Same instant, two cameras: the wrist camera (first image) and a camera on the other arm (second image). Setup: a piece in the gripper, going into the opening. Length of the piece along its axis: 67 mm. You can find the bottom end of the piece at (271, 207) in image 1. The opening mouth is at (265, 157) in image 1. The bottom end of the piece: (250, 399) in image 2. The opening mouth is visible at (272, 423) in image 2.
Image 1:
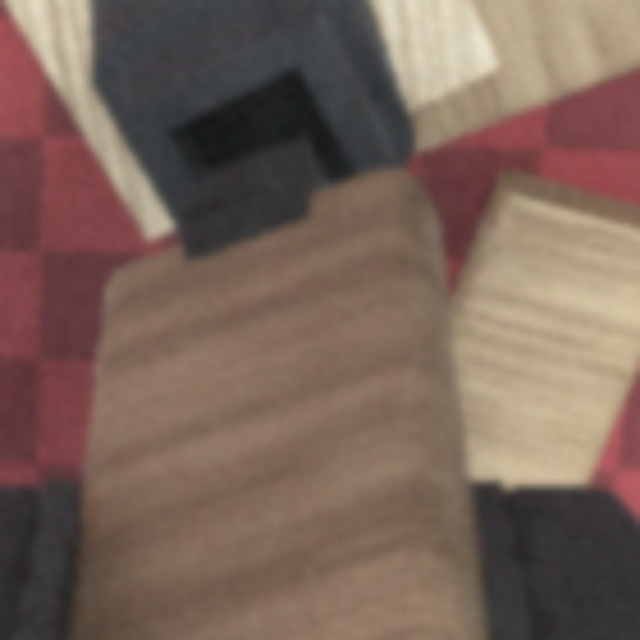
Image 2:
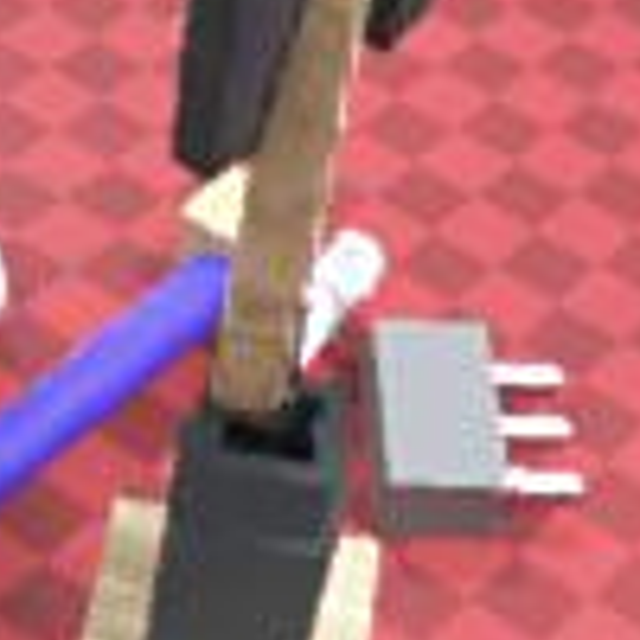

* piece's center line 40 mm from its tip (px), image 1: (270, 548)
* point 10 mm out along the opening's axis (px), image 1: (277, 218)
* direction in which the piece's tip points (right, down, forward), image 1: [0.00, -0.53, 0.85]
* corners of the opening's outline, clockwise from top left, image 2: (232, 382), (324, 398), (314, 465), (219, 449)
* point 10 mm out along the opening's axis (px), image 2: (287, 354)
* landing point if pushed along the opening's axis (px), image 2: (247, 411)
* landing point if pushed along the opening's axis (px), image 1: (269, 196)
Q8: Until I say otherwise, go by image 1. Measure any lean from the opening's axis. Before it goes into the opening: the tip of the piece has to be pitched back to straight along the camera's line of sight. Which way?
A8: Away from the lens
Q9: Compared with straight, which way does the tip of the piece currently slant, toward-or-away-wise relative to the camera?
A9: Toward the camera
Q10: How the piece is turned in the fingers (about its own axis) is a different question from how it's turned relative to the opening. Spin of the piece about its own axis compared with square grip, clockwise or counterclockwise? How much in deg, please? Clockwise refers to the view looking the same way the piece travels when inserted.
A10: counterclockwise, 23°
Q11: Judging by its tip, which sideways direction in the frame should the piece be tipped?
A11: Left
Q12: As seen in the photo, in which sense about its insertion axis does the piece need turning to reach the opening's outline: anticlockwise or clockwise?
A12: anticlockwise
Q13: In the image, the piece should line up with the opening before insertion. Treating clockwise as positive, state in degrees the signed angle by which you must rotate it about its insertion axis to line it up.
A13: -4°
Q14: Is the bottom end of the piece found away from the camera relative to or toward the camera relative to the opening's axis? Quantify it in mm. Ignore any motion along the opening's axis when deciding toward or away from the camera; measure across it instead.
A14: away, 3.0 mm
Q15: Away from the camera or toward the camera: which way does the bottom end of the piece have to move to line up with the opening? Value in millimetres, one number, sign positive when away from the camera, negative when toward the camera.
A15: -3.0
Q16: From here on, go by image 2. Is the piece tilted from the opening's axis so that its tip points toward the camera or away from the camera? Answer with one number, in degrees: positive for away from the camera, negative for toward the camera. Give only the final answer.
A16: -6
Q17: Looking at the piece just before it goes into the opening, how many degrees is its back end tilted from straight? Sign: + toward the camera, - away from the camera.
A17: -6°
